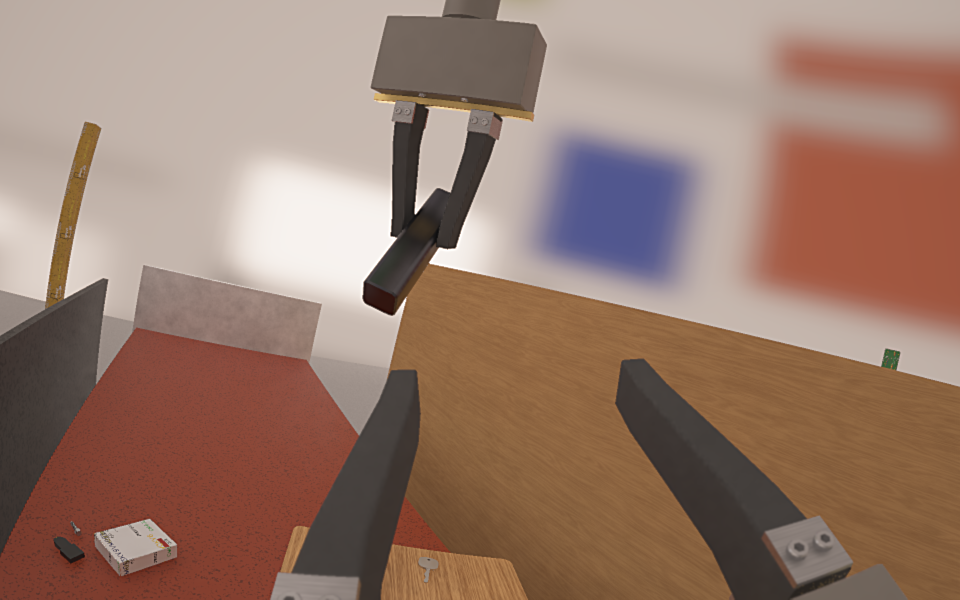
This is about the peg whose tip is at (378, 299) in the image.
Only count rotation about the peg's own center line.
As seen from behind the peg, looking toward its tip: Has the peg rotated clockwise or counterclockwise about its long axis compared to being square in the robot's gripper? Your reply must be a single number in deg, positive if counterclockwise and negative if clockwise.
15
